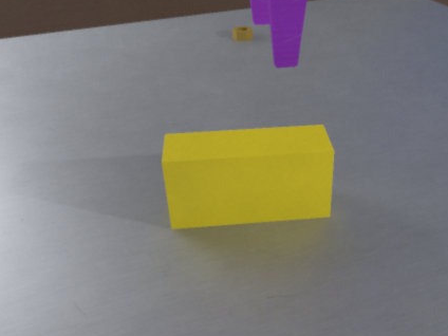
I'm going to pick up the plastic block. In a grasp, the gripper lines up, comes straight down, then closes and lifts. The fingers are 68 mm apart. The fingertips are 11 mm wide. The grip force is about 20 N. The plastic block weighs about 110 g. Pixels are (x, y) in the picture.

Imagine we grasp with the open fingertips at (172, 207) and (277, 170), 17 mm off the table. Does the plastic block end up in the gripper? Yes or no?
No
